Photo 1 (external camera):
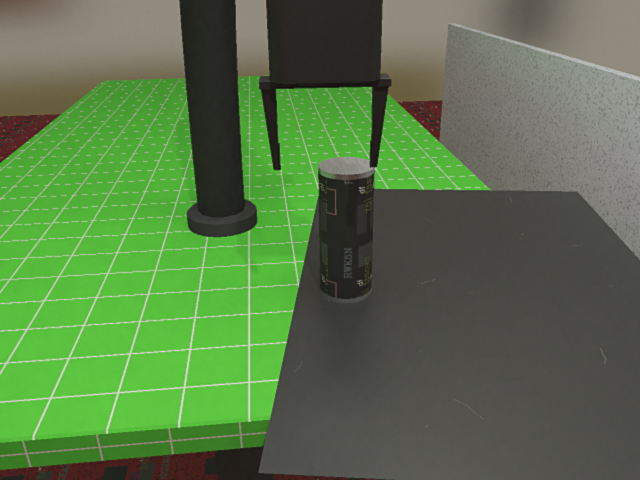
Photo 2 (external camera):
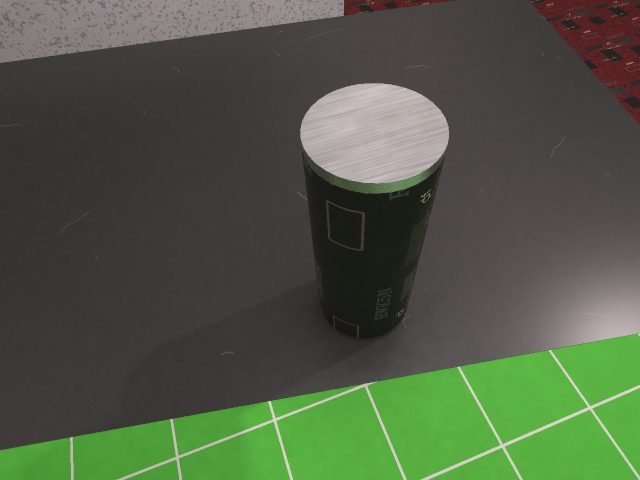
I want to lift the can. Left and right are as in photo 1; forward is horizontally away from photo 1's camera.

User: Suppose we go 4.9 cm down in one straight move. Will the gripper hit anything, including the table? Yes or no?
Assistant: No
